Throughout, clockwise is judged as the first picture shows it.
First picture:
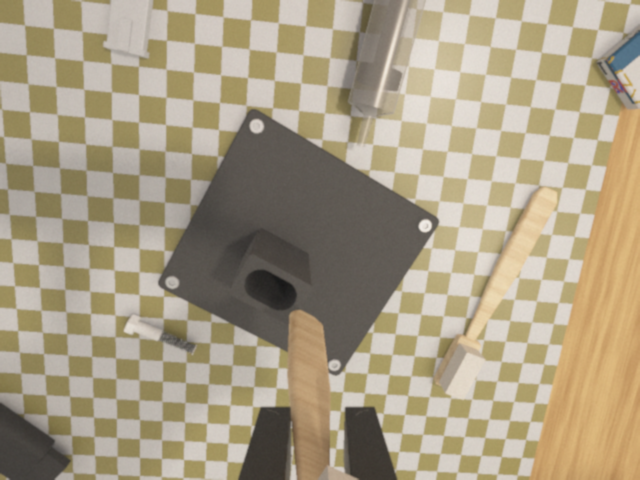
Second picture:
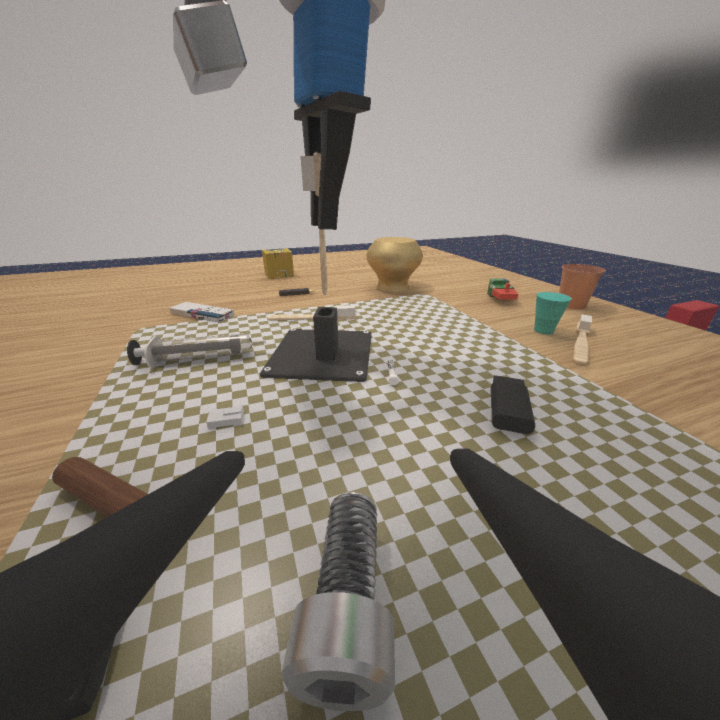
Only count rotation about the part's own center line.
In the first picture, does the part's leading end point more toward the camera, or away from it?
away
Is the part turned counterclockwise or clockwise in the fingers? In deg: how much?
clockwise, 30.3°
